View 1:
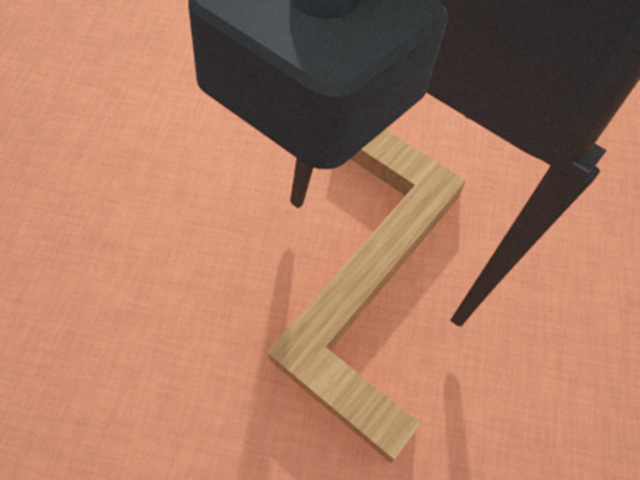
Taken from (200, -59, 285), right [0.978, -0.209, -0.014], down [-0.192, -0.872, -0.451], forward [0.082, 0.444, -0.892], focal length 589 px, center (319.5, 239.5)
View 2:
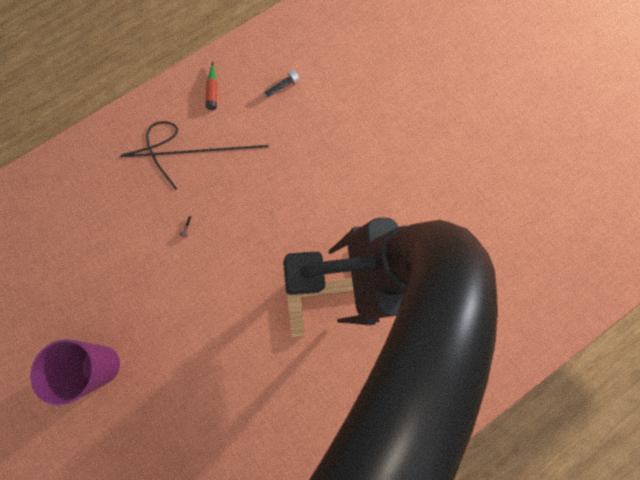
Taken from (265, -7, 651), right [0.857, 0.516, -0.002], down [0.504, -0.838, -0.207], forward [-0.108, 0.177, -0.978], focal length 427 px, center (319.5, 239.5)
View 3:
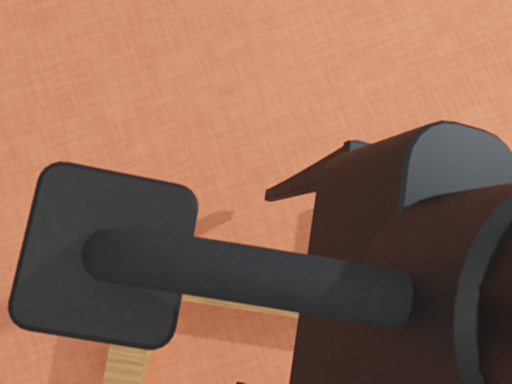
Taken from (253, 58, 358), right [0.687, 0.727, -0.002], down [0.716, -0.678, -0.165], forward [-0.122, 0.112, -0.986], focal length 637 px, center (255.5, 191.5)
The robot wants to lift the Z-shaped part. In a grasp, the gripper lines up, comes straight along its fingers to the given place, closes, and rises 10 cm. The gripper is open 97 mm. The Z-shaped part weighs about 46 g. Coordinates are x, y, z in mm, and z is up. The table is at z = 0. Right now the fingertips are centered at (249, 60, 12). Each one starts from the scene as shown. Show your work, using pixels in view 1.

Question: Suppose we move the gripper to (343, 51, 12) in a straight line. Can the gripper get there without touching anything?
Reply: Path of the gripper's tip: (372, 259) to (554, 239)
Height above the table: 12 mm to 12 mm
After 59 mm, a finger hits the Z-shaped part at (414, 186).
Answer: No

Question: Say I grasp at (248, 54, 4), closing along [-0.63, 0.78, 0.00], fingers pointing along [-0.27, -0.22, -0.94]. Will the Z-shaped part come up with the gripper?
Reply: Open fingertips: (300, 224) and (451, 332)
Their height above the table: 4 mm
Way in: clear.
The fingers overlap it by 14 mm from their tips.
Width at the pads: 19 mm
Once gripped, the pads press on it head-on.
Weight: about 46 g
Center of mass: (372, 266)
The pads can hold that.
Answer: Yes

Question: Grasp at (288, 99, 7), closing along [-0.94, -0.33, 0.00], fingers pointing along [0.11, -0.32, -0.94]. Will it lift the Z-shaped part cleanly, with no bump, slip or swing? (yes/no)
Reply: Open fingertips: (349, 226) and (492, 147)
Their height above the table: 7 mm
Way in: clear.
The fingers overlap it by 11 mm from their tips.
Width at the pads: 22 mm
Once gripped, the pads press on it about 20° from head-on.
Weight: about 46 g
Center of mass: (372, 266)
The pads can hold that.
Answer: yes

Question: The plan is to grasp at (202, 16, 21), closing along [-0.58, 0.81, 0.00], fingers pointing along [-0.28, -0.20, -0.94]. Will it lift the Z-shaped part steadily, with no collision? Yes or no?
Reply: Open fingertips: (225, 290) and (381, 430)
Their height above the table: 21 mm
Way in: clear.
Between the pads: nothing. They close 4 mm short of it.
Answer: No

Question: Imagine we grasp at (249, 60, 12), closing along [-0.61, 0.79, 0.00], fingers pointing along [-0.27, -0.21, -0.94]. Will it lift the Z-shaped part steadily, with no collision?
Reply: Open fingertips: (300, 207) and (451, 317)
Their height above the table: 12 mm
Way in: clear.
The fingers overlap it by 6 mm from their tips.
Width at the pads: 18 mm
Once gripped, the pads press on it head-on.
Weight: about 46 g
Center of mass: (372, 266)
The pads can hold that.
Answer: Yes.
